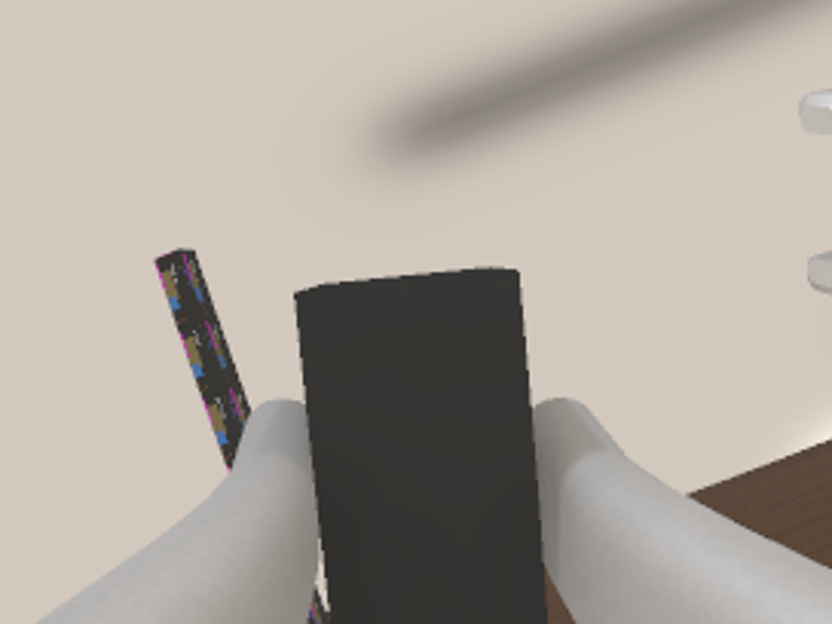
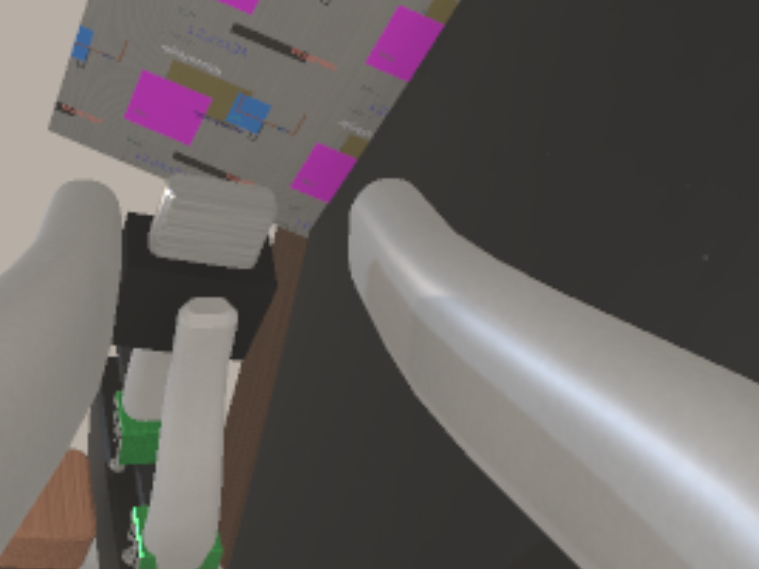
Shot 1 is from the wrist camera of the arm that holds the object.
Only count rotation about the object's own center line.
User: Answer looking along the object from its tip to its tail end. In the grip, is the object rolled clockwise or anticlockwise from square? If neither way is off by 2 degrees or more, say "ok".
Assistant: clockwise

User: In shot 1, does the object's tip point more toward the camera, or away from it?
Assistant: away

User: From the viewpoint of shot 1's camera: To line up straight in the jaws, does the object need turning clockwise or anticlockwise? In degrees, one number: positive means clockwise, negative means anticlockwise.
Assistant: 6.0
